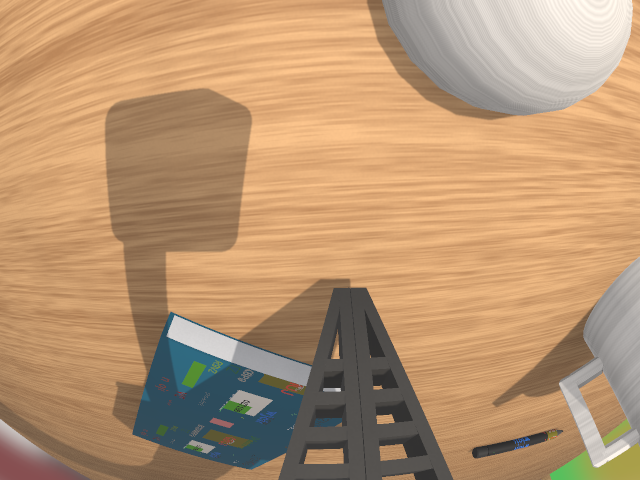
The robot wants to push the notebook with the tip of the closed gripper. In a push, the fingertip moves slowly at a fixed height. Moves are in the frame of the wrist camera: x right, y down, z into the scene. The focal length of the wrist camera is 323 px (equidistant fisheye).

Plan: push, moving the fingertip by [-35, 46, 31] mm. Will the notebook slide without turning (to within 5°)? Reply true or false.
true

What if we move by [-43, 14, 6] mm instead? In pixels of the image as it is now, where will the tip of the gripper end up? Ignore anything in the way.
[226, 332]
